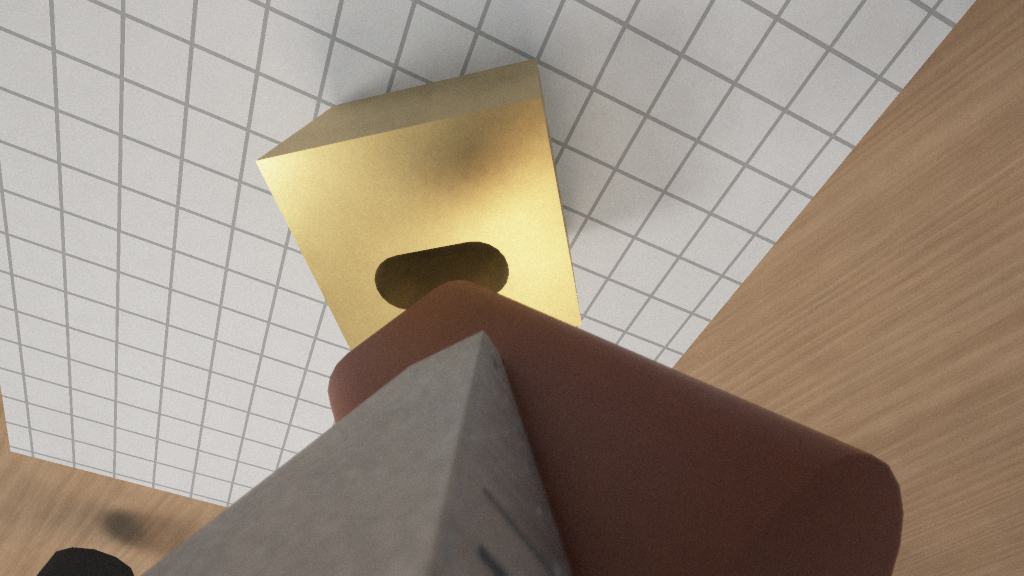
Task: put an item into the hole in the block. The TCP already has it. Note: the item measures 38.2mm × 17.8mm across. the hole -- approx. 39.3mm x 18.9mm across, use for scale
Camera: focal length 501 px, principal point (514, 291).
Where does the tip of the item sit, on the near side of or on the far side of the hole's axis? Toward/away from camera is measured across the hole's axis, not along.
near side
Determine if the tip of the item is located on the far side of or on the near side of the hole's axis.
near side
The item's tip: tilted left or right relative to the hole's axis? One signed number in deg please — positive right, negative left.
-19
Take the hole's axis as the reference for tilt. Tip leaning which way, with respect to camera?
Away from the camera.
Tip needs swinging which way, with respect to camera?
Toward the camera.
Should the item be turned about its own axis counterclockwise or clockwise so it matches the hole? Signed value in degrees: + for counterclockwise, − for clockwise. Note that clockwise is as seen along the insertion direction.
-16
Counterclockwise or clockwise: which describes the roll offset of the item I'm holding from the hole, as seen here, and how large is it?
Counterclockwise, 16°.
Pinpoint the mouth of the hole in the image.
(441, 277)
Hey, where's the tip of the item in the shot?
(417, 353)
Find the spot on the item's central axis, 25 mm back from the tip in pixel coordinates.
(458, 397)
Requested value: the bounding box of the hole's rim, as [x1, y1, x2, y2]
[375, 241, 508, 309]
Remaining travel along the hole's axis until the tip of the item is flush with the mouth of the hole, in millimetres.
44.1 mm
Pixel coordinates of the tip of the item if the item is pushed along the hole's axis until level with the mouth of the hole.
(446, 250)
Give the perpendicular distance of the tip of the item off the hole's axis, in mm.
9.0
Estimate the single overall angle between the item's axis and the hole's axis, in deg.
34
